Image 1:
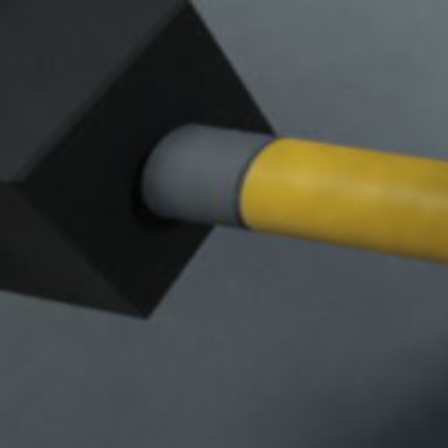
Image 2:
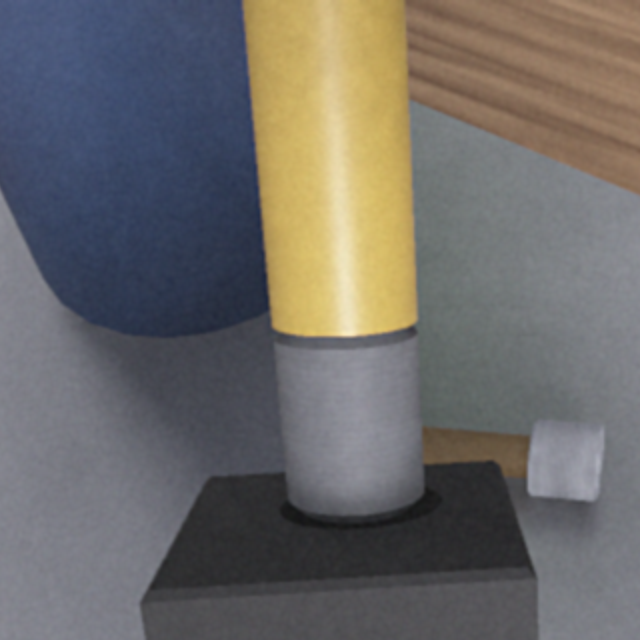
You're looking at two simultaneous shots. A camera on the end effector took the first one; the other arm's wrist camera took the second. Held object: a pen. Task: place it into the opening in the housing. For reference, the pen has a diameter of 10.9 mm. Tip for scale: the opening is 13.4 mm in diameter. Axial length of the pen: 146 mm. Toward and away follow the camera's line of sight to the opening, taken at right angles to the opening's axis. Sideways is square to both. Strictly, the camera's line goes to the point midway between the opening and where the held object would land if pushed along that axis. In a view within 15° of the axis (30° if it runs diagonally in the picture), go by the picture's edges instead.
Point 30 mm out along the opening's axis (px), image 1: (395,215)
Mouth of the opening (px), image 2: (360,503)

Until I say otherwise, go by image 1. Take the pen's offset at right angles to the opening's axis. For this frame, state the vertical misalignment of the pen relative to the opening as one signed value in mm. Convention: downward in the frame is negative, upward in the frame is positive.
+1 mm
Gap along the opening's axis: 1 mm
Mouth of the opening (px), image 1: (176,178)
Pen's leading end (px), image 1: (174,168)
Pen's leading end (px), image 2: (357,503)
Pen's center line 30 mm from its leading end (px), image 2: (330,99)
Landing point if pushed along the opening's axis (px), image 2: (357,510)
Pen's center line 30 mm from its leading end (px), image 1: (389,203)

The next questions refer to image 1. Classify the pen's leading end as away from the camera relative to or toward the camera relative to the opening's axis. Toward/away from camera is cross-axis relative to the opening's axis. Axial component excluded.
Toward

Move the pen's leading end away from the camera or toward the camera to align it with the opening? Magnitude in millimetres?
Away, 2 mm
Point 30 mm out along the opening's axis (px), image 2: (329,109)

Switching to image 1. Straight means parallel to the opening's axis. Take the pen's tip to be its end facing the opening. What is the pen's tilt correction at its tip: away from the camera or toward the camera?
The tip needs 3° toward the camera.

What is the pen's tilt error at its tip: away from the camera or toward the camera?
The tip is off by 3° away from the camera.
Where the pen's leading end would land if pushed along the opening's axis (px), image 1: (170,168)
